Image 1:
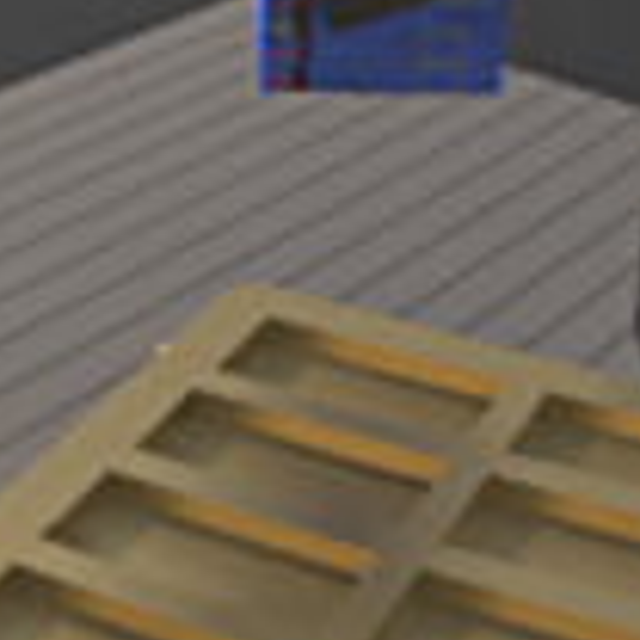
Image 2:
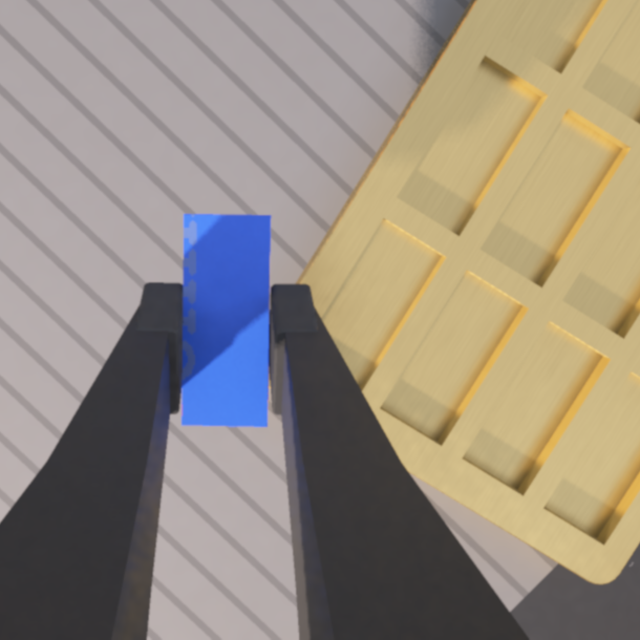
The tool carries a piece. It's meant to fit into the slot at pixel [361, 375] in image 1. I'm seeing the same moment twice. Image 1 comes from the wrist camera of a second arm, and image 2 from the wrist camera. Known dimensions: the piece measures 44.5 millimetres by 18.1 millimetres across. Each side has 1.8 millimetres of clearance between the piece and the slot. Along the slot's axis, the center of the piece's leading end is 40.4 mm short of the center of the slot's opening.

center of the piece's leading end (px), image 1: (375, 77)
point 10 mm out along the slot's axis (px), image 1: (364, 326)
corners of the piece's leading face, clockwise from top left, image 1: (253, 58), (483, 62), (500, 96), (260, 92)
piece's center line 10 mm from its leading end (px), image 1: (378, 26)
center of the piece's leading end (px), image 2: (232, 306)
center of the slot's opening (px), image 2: (371, 307)
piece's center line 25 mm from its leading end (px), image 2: (226, 320)
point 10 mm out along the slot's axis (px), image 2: (377, 312)
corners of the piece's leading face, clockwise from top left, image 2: (195, 214), (271, 215), (268, 398), (193, 397)
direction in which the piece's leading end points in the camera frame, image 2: [0.03, -0.03, 1.00]
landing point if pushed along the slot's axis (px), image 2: (233, 287)
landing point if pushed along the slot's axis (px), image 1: (365, 266)

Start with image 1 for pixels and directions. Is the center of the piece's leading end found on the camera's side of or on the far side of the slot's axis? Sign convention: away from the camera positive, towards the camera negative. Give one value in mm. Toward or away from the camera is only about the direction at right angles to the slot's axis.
41

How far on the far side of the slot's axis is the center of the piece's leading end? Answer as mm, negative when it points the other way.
41

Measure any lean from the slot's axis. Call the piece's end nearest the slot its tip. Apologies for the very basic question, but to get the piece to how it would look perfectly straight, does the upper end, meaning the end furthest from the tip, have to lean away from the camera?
No

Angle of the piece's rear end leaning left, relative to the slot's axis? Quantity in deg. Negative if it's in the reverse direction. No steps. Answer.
-1

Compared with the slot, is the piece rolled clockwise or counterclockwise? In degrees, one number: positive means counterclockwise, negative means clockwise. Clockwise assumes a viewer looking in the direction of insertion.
31

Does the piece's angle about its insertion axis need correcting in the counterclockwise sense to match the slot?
No.
